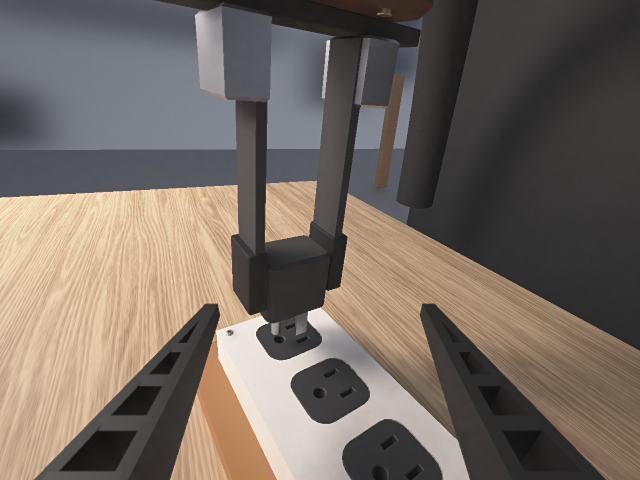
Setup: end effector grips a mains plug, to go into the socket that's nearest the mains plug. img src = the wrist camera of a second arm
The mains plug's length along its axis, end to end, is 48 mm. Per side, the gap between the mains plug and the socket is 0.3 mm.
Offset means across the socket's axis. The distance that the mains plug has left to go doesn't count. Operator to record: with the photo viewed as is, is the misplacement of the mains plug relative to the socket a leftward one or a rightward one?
Leftward
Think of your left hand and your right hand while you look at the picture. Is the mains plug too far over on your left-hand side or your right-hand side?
It's too far over on the left-hand side.
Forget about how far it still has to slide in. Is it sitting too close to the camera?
Yes
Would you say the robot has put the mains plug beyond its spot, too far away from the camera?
No
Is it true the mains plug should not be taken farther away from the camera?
No
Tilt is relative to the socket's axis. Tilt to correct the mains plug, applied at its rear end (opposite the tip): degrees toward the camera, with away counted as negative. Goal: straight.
-2.5°
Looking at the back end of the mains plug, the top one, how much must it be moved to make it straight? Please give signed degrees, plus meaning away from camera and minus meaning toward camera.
+2.5°
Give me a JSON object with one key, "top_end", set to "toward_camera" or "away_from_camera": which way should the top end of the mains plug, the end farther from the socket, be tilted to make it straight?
{"top_end": "away_from_camera"}
